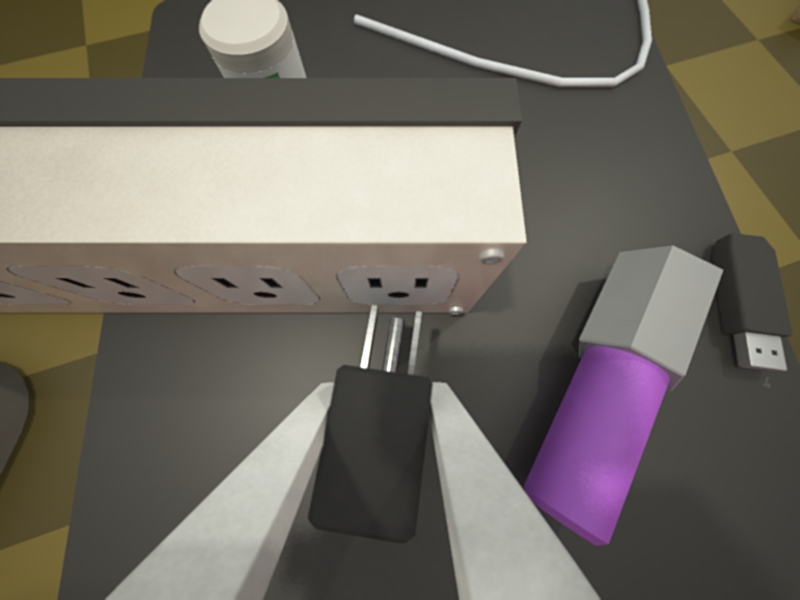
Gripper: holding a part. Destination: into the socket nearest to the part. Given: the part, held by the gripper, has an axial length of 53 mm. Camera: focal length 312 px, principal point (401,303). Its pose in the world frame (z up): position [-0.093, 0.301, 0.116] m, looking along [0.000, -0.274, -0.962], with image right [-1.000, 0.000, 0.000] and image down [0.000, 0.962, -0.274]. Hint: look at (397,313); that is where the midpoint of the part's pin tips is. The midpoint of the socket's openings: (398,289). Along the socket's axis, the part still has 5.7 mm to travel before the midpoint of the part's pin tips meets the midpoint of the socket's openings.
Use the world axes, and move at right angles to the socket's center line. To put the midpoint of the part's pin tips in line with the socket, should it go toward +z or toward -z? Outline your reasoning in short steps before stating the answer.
Move to the right ≈ 0.3 mm, along [-1.00, 0.00, -0.01]
Move away from the viewer ≈ -7.1 mm, along [0.01, 0.00, -1.00]
z: 0.3 × -0.01 + -7.1 × -1.0 = 7.1 mm
So: +z
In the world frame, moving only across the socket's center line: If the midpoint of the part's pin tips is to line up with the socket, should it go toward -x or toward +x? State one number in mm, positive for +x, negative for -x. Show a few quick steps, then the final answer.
Move to the right ≈ 0.3 mm, along [-1.00, 0.00, -0.01]
Move away from the viewer ≈ -7.1 mm, along [0.01, 0.00, -1.00]
x: 0.3 × -1.0 + -7.1 × 0.01 = -0.4 mm
So: -0.4
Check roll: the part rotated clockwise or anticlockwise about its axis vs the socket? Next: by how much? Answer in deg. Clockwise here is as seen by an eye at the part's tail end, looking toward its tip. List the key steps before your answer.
Across its tip, its midline runs from (374,310) to (420,317)
Matched to the socket, that would run from (374,310) to (420,317)
So it's rolled about 0°
So: 0°
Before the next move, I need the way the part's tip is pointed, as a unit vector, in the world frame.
[-0.14, -0.99, 0.01]
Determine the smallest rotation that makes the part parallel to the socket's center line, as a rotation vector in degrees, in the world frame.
[1, 0, 8]
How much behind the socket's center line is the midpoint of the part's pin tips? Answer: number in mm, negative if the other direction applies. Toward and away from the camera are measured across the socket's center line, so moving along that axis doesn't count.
7.1
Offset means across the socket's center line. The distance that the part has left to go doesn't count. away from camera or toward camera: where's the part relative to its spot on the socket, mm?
away from camera, 7.1 mm
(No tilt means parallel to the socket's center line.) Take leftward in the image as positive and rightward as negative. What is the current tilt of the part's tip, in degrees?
-8°
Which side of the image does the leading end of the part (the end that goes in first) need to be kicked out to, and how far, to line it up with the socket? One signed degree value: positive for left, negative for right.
8°
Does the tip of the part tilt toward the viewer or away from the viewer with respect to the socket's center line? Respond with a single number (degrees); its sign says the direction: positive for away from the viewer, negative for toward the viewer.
-1
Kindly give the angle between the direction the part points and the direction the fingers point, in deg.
65°
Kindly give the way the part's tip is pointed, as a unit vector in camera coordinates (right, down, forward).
[0.14, -0.95, 0.26]
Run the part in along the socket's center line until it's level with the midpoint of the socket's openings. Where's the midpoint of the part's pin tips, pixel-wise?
(397,296)
